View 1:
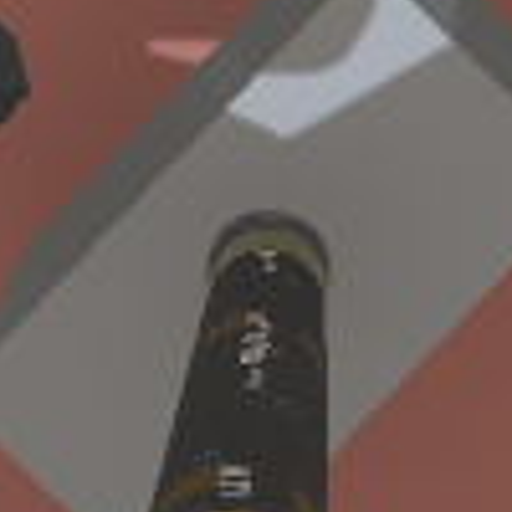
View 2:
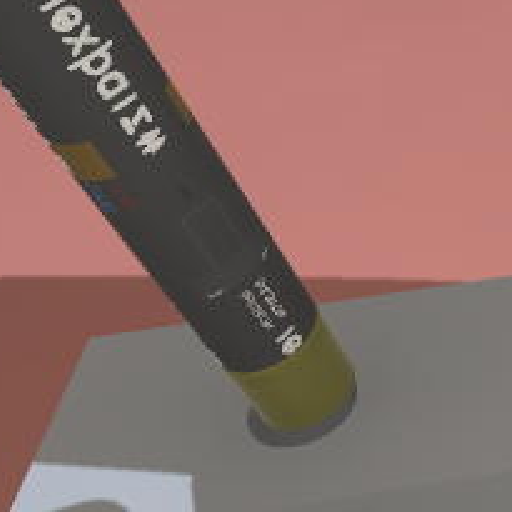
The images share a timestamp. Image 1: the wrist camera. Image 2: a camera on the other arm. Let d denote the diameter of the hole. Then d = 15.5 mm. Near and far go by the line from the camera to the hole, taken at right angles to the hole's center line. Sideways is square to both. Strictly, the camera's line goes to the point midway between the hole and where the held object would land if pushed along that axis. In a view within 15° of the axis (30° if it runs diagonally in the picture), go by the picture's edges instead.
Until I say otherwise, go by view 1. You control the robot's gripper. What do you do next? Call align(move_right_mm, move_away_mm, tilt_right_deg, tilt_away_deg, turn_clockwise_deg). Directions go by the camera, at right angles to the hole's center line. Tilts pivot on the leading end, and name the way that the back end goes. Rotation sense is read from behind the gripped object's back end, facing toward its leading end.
align(-0.2, -1.6, 0, 9, 0)
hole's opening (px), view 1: (268, 271)
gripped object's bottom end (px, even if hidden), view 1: (268, 286)
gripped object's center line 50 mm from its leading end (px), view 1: (256, 387)
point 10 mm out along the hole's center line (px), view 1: (265, 300)
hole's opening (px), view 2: (303, 404)
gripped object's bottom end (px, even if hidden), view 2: (310, 392)
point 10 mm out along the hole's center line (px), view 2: (282, 355)
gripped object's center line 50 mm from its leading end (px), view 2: (127, 134)
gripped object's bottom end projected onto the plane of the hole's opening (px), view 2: (312, 397)
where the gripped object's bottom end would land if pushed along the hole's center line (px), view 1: (269, 283)
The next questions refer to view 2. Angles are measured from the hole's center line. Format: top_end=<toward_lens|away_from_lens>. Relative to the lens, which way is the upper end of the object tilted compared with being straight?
top_end=toward_lens
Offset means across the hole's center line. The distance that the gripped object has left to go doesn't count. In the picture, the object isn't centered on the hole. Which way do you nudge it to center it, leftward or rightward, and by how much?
Leftward, 1.5 mm
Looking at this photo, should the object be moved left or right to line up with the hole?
It should be moved left.
